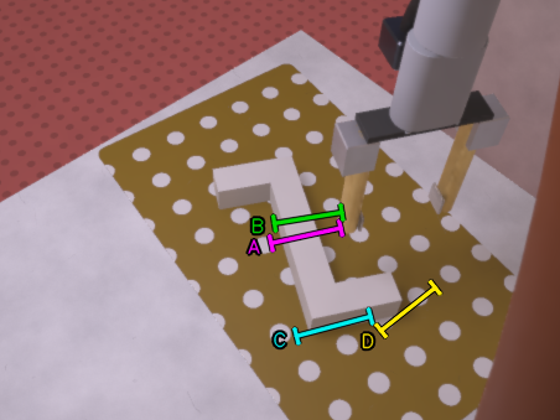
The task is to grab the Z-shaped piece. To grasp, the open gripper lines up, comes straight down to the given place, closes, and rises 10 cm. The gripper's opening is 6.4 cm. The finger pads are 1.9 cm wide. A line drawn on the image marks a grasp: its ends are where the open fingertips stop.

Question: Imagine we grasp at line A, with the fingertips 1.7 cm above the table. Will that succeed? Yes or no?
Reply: Yes
